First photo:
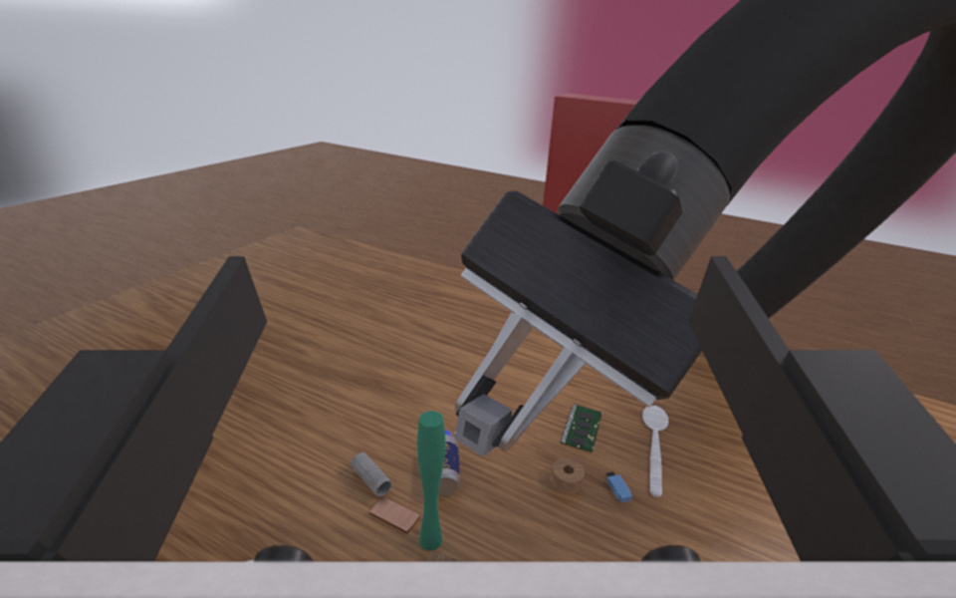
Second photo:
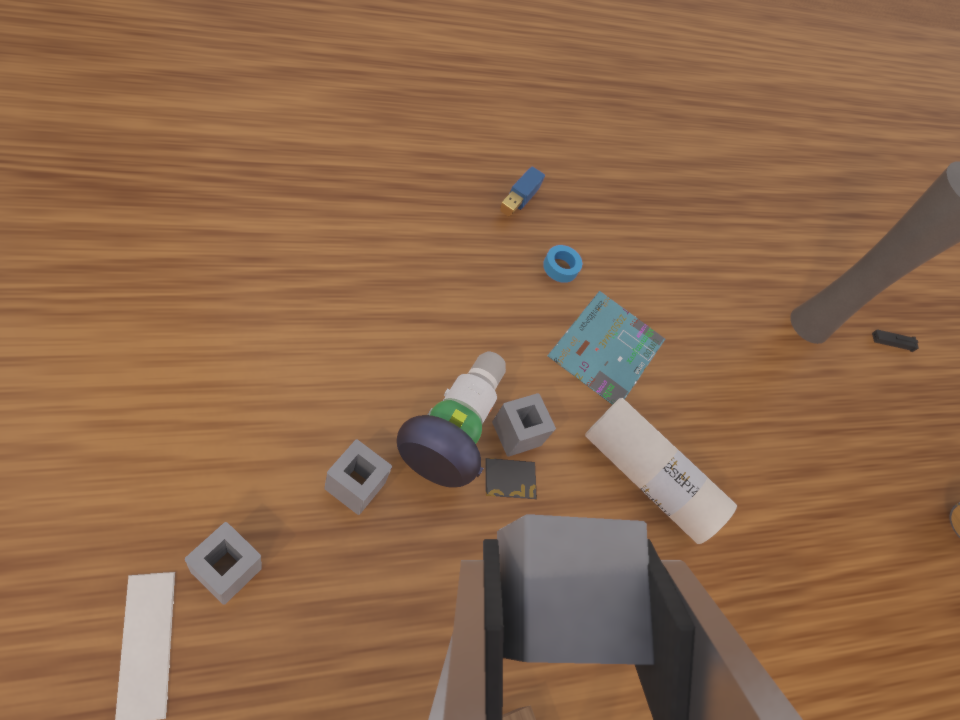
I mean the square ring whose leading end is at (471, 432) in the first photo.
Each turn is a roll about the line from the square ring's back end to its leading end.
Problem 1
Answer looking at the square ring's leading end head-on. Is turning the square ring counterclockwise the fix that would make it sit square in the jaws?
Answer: No

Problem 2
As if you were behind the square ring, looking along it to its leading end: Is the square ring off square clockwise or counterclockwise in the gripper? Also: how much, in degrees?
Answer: Clockwise, 12 degrees

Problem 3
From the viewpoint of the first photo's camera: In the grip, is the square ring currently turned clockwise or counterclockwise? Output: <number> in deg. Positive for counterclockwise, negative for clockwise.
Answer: 12
